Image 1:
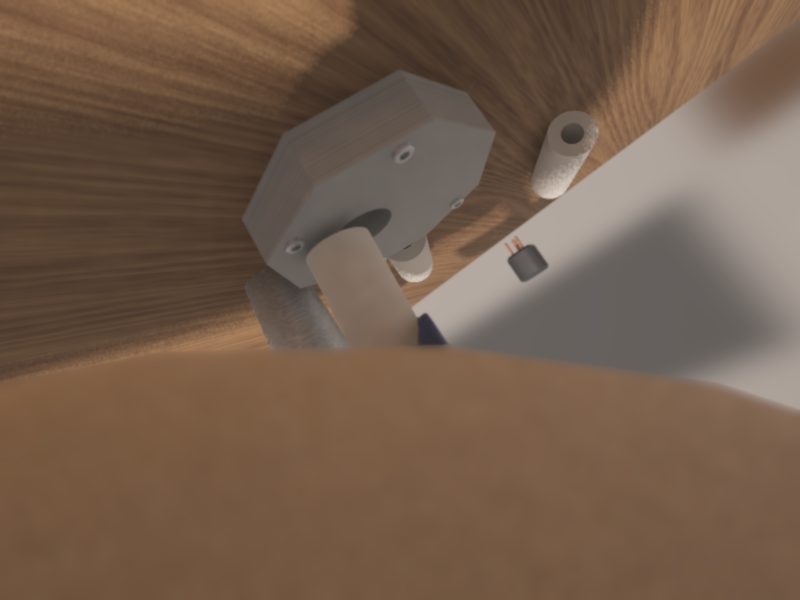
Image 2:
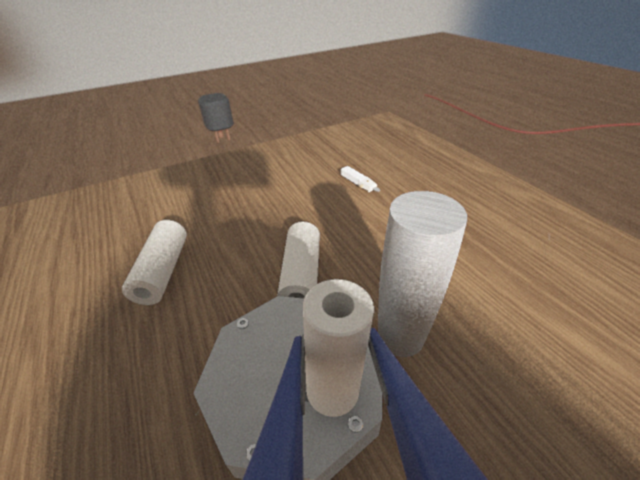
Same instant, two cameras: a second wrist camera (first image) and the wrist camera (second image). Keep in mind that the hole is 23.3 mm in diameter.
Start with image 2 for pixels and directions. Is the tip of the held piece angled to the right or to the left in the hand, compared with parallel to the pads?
left
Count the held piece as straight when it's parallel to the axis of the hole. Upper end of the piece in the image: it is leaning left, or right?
right
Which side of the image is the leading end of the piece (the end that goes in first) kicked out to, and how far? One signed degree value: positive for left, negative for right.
2°
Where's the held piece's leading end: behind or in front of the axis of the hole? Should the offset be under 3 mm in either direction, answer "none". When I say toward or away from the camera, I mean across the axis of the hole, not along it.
in front
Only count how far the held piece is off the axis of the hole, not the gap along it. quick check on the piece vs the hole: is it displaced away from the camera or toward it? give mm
toward the camera, 8.3 mm
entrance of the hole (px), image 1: (362, 230)
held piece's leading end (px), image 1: (338, 247)
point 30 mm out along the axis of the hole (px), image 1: (407, 303)
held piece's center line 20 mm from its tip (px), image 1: (366, 300)
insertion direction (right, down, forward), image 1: [-0.51, -0.84, 0.18]
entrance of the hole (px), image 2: (312, 376)
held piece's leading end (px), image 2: (332, 389)
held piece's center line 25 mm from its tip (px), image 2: (334, 358)
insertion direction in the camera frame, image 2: [0.04, 0.75, 0.66]
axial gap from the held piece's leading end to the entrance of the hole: 3.5 mm
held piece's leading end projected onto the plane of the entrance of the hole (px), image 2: (332, 392)
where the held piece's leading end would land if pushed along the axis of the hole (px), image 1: (333, 238)
